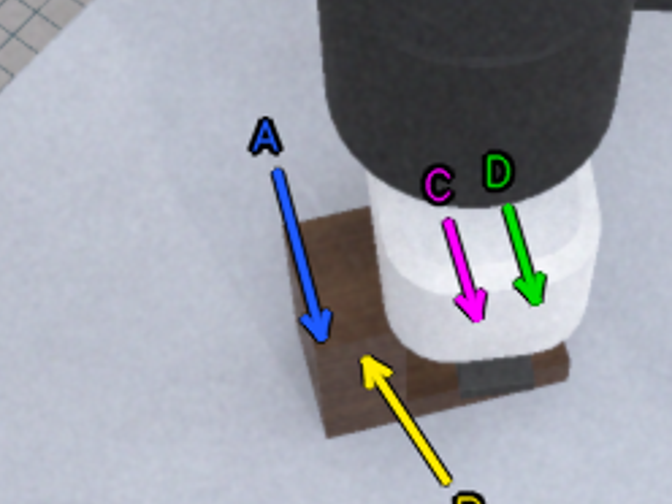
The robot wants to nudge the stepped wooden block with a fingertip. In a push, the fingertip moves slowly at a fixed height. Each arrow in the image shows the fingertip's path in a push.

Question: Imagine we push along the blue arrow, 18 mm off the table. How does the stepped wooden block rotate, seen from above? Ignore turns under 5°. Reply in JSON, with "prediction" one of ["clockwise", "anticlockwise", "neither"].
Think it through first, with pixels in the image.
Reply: The push goes from (277, 172) to (321, 336).
In the image, it goes mostly down.
The center of mass is at (386, 329). Projected to the push's height, it's at (387, 338).
The push's line passes left of the center of mass.
Pushing down, left of the center of mass, turns it counterclockwise.
Answer: {"prediction": "anticlockwise"}
